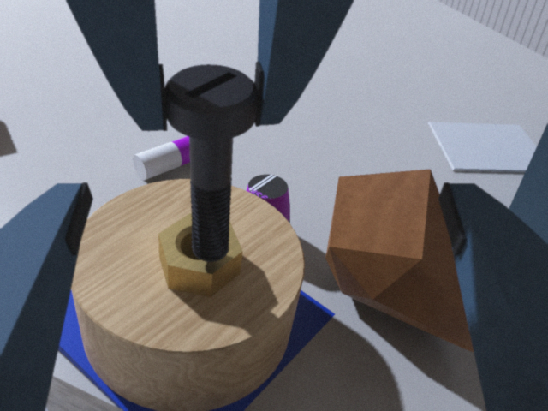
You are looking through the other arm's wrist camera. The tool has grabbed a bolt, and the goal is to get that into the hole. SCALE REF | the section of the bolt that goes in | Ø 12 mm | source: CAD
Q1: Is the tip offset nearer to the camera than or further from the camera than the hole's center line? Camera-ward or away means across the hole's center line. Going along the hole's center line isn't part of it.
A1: Nearer

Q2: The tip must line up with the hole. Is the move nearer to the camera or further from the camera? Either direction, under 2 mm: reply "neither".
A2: Further
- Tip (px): [210, 249]
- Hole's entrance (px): [200, 242]
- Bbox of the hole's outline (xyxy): [180, 228, 220, 256]
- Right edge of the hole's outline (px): [220, 242]
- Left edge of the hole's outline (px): [180, 241]
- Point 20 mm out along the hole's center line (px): [202, 197]
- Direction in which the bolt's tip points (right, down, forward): [-0.08, 0.73, 0.68]
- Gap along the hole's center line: 3.9 mm
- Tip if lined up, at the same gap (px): [200, 233]
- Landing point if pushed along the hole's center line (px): [210, 257]
